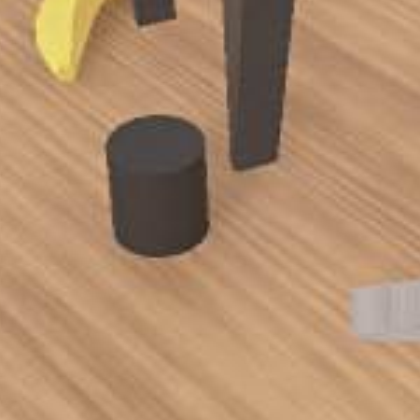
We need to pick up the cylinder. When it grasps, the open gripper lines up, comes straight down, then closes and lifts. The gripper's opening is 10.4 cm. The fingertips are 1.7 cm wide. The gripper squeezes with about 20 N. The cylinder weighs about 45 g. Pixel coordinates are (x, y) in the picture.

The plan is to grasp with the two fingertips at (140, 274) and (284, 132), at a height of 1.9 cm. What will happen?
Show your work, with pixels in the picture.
Way in: clear.
The fingers overlap it by 2.2 cm from their tips.
They only catch its edge, so the first finger pushes it aside.
Answer: A finger catches its edge, and pushes it aside.
